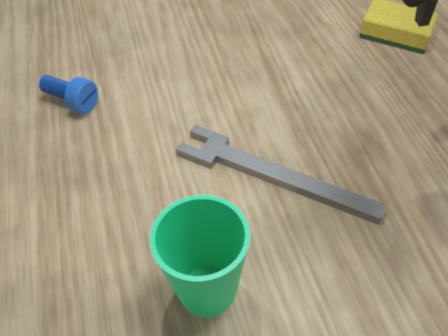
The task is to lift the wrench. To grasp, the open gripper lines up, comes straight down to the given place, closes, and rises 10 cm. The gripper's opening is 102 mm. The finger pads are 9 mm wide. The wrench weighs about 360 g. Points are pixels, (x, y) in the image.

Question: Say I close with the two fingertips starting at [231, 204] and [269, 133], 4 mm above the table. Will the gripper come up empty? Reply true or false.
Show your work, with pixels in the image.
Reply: Way in: clear.
The fingers overlap it by 6 mm from their tips.
Width at the pads: 18 mm
Once gripped, the pads press on it head-on.
Weight: about 360 g
Center of mass: [269, 171], 20 mm horizontally from the middle of where it's gripped
The pads can hold that.
Answer: false
